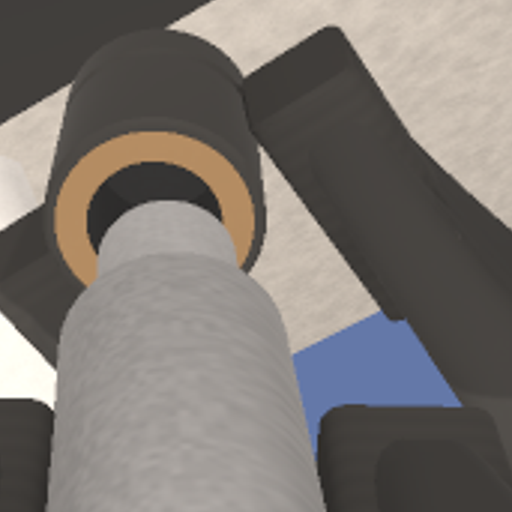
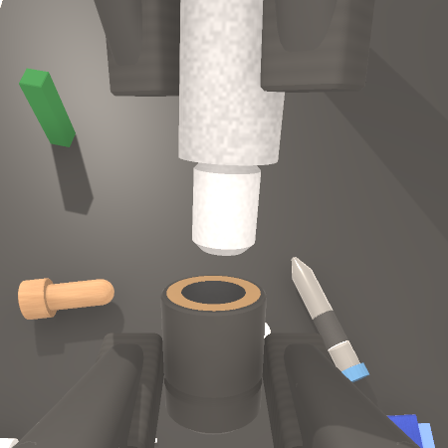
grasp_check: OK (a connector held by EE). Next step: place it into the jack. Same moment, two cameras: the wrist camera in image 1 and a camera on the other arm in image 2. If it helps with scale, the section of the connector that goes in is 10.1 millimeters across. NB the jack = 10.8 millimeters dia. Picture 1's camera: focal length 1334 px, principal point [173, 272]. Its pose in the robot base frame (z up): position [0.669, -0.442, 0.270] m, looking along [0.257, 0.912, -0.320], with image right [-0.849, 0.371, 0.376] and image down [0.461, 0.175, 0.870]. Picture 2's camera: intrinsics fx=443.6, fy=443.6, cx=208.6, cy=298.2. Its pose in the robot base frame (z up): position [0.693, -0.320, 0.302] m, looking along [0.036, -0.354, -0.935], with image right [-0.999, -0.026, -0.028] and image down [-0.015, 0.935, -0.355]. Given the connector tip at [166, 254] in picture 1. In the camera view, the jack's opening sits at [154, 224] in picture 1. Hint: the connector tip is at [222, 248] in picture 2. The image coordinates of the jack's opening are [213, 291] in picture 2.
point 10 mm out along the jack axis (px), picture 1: [151, 284]
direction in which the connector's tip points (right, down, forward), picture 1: [-0.04, -0.47, 0.88]
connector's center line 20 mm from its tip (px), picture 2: [230, 114]
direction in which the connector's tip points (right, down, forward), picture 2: [-0.04, 0.91, 0.41]
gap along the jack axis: 7 mm
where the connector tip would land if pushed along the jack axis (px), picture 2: [222, 290]
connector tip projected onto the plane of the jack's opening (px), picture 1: [167, 211]
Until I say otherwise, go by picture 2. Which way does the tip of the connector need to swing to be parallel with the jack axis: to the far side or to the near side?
near side
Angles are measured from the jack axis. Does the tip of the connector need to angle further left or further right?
Further right
